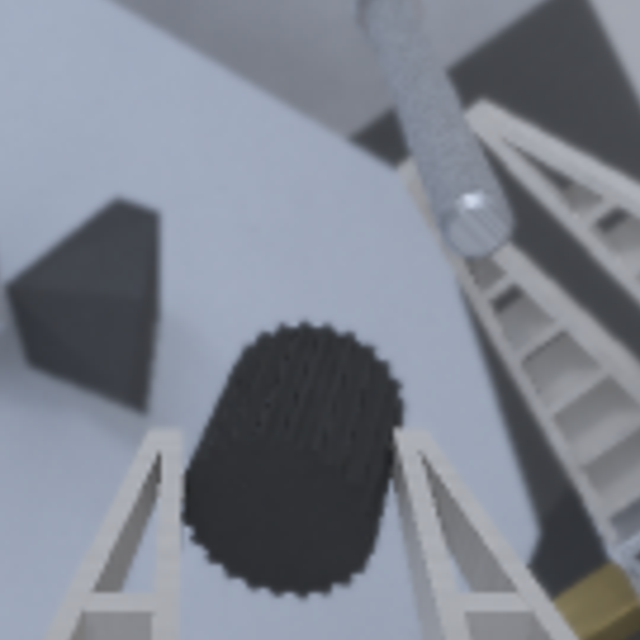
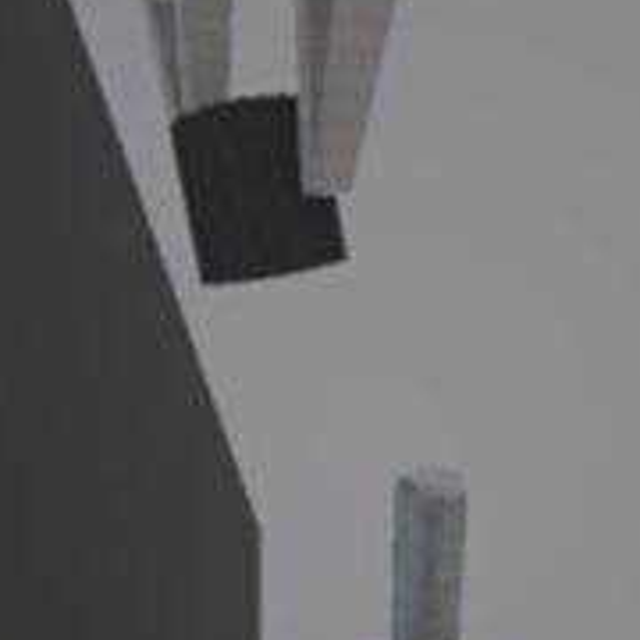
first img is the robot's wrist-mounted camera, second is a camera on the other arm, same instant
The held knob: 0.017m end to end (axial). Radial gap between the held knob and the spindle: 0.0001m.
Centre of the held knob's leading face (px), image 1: (317, 396)
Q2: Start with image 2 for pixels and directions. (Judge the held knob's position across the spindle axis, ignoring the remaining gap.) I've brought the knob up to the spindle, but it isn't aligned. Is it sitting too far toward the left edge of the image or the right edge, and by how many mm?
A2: The left edge, 17 mm
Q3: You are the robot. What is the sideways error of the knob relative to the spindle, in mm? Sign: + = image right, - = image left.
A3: -17 mm
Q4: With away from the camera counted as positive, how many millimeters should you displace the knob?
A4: -8 mm
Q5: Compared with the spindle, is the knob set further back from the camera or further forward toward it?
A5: Further back
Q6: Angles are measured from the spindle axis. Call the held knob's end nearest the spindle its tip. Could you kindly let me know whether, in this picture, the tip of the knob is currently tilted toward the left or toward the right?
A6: The tip is tilted toward the right.
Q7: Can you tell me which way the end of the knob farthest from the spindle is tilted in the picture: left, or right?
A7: Left
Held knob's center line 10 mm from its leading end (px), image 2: (256, 179)
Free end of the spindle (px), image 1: (478, 230)
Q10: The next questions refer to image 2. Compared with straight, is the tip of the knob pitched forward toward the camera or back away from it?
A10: The tip is pitched forward toward the camera.
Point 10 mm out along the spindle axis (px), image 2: (436, 385)
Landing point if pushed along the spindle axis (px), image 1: (301, 281)
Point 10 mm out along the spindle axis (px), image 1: (499, 280)
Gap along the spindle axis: 20 mm
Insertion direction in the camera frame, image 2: [-0.03, 0.95, 0.30]
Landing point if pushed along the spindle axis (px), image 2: (276, 449)
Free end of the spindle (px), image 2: (432, 476)
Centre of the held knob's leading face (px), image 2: (275, 272)
